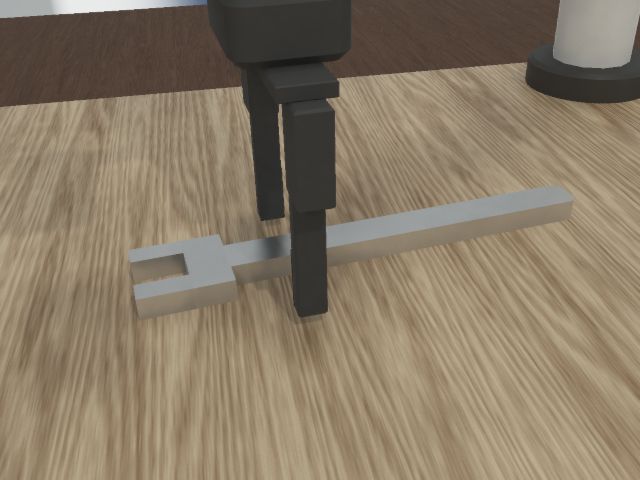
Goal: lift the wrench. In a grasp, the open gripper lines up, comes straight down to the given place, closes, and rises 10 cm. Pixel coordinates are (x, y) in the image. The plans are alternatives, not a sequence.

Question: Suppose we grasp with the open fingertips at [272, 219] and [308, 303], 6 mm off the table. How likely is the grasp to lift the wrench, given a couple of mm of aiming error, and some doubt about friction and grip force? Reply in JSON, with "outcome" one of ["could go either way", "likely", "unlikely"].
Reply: {"outcome": "likely"}

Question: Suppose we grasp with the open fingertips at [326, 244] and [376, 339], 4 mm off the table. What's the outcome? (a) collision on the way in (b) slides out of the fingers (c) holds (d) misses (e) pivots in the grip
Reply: a

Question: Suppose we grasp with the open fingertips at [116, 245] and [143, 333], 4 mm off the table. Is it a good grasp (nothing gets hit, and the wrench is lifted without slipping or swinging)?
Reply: No.

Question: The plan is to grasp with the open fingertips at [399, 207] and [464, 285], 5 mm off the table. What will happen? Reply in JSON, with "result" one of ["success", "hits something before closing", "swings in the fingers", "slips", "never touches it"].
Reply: {"result": "success"}

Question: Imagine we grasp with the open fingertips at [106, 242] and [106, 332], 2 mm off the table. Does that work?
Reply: No

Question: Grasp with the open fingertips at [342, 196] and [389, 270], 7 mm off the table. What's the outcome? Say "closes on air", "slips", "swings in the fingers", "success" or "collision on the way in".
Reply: success

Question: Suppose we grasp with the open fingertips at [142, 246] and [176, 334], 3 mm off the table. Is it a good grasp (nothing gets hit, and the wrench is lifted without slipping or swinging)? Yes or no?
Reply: No

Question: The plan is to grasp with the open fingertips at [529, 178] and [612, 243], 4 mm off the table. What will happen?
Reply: It swings in the fingers, since they grip too far from its center of mass.
